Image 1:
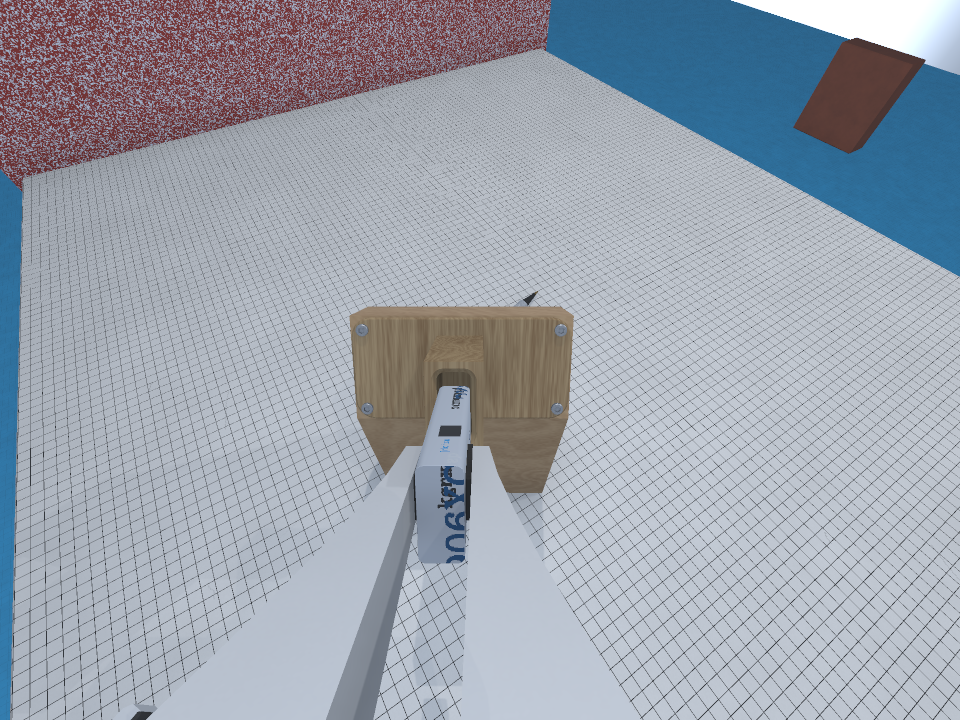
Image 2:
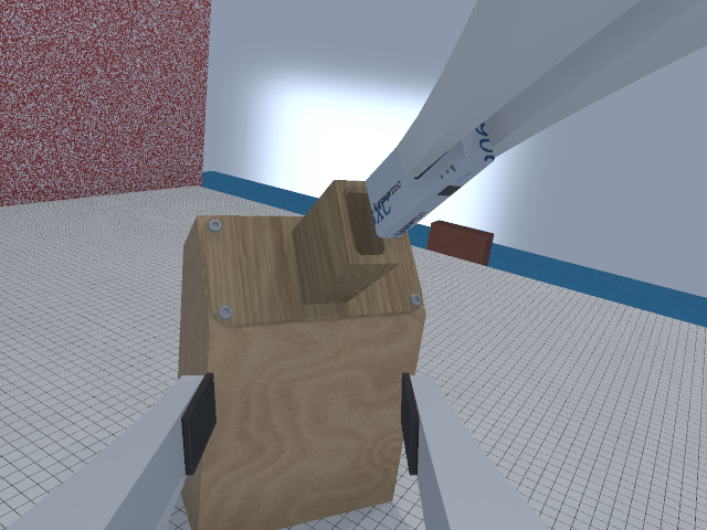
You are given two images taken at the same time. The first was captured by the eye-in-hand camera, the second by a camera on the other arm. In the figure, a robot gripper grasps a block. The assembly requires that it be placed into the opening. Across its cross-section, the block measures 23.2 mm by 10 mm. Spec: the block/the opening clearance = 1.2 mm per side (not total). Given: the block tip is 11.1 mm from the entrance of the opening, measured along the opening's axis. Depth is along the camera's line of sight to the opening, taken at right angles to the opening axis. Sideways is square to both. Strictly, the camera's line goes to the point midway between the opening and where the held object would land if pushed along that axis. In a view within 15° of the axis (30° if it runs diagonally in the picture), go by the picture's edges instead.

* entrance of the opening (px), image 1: [454, 408]
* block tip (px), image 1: [455, 419]
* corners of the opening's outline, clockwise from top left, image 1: [435, 373], [471, 373], [471, 441], [437, 441]
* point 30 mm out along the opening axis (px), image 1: [447, 445]
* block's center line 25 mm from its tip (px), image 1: [449, 454]
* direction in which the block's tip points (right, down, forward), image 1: [0.00, -0.24, 0.97]
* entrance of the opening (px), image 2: [367, 221]
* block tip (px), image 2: [383, 207]
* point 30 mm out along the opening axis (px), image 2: [407, 182]
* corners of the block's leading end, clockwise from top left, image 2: [364, 178], [388, 179], [402, 237], [377, 237]
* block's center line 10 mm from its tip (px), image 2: [396, 195]
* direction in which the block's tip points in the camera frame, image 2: [-0.42, 0.36, 0.83]
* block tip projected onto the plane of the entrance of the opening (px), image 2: [369, 220]
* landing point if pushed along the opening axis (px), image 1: [456, 407]
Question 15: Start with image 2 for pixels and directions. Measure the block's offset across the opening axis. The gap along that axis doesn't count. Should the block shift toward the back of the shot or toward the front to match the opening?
Toward the front
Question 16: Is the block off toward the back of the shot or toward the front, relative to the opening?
Toward the back
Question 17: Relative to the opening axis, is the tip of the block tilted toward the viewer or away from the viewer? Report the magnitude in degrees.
0 degrees
